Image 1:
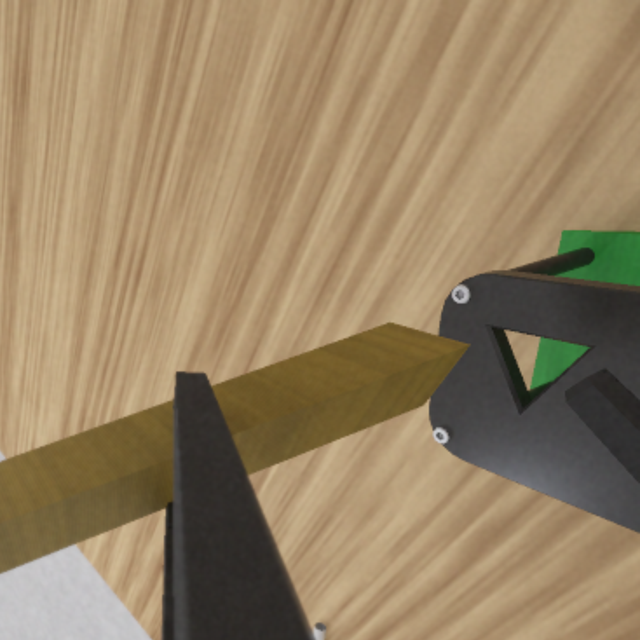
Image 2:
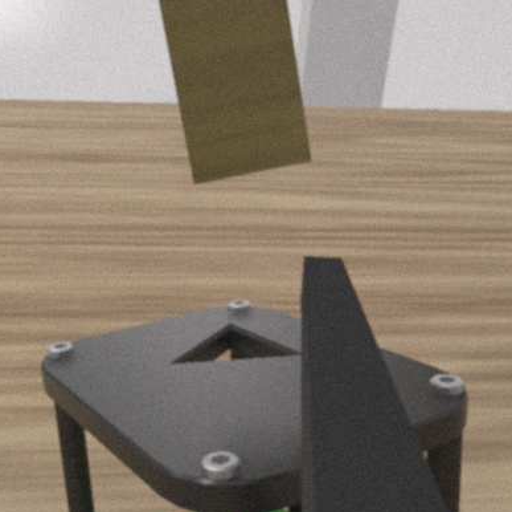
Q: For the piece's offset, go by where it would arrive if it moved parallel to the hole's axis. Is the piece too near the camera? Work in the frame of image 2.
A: No
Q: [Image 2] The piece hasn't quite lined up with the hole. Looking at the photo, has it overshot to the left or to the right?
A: It has overshot to the right.
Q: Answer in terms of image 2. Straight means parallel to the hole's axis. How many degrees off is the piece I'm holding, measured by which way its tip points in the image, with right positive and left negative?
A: 7°
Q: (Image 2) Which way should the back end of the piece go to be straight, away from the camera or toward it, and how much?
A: Toward the camera, 2 degrees.
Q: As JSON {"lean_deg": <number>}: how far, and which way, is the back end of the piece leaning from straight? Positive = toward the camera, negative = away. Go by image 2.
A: {"lean_deg": -2}
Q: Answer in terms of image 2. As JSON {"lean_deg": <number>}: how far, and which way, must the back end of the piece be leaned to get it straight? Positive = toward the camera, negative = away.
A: {"lean_deg": 2}
